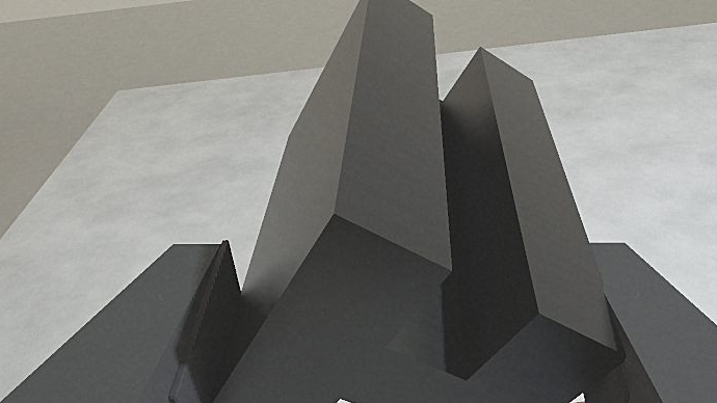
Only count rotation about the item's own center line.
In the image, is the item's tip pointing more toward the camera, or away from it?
Away
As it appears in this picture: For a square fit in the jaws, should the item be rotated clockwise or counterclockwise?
Counterclockwise
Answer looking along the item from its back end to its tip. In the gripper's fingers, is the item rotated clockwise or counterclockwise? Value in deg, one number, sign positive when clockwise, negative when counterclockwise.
31
